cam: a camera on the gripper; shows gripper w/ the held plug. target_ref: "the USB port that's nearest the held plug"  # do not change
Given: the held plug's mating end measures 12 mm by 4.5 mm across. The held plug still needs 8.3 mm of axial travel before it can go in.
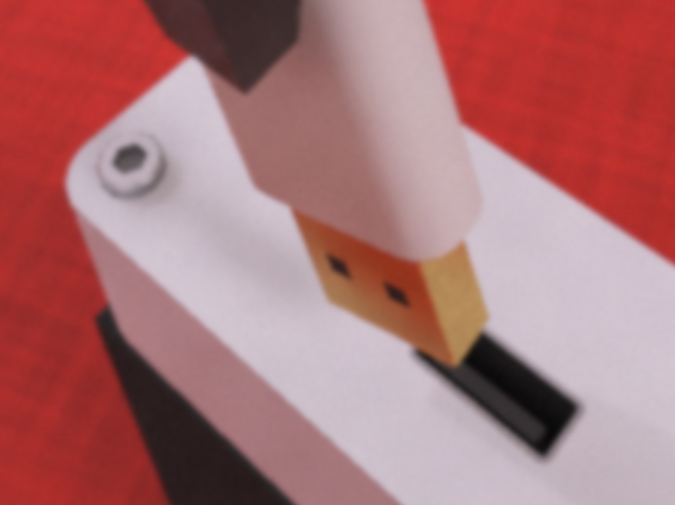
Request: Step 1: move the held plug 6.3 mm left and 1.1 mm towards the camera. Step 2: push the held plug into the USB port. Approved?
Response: No. That move goes the wrong way. Tilt the held plug's top 12.1° right and 11.5° towards the camera, pivoting on its tip. Roll it 4.2° clockwise, as seen from its top. Move the held plug 6.3 mm right and 1.1 mm towards the camera. Then guide it straight in.
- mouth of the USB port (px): (495, 379)
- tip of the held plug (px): (407, 310)
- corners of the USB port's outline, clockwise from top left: (451, 306), (580, 407), (544, 459), (413, 352)
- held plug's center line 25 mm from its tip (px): (308, 42)
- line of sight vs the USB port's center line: 24.9°
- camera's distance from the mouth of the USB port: 9.9 cm
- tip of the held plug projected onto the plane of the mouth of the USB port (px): (411, 365)
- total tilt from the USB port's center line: 16.6°
